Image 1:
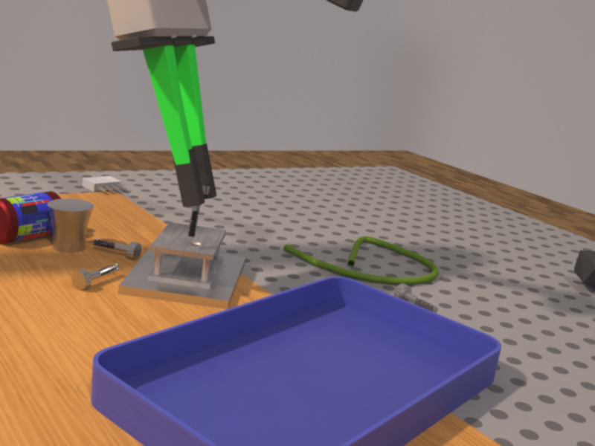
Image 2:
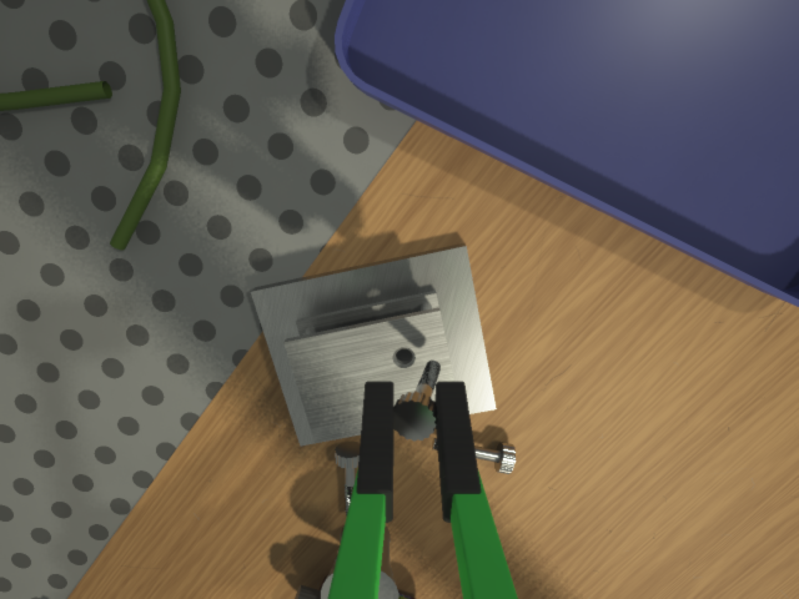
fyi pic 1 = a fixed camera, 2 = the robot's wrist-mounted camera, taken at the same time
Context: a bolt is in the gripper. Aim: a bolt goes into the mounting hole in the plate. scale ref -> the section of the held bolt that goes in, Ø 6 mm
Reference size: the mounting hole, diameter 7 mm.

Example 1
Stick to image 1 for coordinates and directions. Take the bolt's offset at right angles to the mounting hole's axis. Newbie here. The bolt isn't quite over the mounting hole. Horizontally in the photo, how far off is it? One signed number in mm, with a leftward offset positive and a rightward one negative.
+3.9 mm
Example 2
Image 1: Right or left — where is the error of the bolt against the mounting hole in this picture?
Left
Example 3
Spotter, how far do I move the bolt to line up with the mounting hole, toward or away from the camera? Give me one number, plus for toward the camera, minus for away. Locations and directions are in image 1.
-10.6 mm
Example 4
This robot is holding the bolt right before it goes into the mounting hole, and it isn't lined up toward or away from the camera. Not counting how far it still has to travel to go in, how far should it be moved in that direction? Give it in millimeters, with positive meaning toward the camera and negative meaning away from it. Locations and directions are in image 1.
-10.6 mm
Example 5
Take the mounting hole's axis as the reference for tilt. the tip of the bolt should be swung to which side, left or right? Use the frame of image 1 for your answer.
right
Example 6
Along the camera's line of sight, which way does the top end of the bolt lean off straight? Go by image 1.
Away from the camera
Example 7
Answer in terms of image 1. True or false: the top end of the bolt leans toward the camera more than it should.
False
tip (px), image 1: (191, 236)
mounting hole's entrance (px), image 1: (195, 244)
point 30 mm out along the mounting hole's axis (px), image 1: (199, 206)
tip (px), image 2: (433, 366)
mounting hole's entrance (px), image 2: (404, 357)
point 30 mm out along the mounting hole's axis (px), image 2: (404, 394)
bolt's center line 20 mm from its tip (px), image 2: (424, 391)
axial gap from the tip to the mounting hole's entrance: 9.2 mm
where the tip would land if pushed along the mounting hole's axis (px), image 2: (432, 356)
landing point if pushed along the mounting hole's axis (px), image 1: (190, 248)
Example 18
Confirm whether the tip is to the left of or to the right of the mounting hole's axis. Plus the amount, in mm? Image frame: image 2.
right, 11.2 mm
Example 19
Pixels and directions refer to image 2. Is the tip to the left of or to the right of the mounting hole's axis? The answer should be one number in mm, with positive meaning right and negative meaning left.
+11.2
